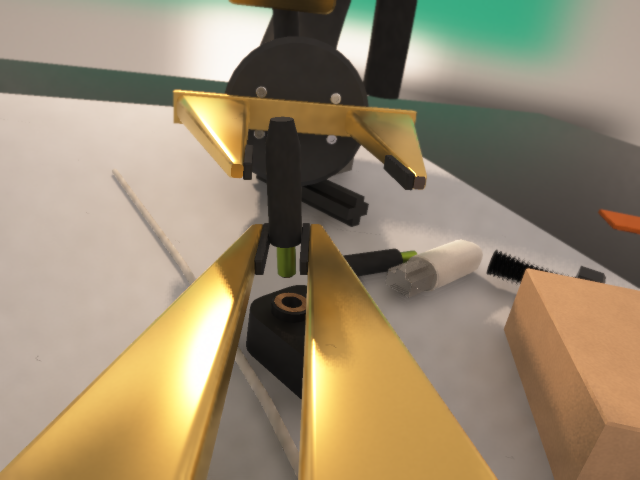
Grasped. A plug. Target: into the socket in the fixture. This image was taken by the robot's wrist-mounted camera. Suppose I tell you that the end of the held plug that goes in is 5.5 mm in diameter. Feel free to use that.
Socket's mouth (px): (291, 302)
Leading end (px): (286, 274)
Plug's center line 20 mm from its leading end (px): (284, 211)
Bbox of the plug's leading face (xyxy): [280, 271, 293, 278]
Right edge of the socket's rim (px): (302, 303)
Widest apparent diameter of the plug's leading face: 13 px
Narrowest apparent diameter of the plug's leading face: 6 px
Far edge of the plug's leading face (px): (287, 271)
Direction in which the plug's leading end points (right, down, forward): [0.00, 0.91, 0.42]
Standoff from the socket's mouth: 7.8 mm
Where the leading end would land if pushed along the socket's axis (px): (283, 297)
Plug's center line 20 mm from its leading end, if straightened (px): (295, 212)

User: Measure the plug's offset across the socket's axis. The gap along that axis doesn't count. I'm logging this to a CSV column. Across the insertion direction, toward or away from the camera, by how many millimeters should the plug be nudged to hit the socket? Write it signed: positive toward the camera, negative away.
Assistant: 1.9

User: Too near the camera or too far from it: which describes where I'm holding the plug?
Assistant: Too far from it.

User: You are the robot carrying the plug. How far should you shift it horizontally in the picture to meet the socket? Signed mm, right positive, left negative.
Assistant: +2.6 mm

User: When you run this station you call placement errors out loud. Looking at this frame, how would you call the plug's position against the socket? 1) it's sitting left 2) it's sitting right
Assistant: 1

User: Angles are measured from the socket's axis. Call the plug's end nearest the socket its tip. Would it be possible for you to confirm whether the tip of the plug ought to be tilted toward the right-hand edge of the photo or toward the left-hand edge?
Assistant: It ought to be tilted toward the left-hand edge.

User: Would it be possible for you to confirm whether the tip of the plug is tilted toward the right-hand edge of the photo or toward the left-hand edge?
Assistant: It is tilted toward the right-hand edge.
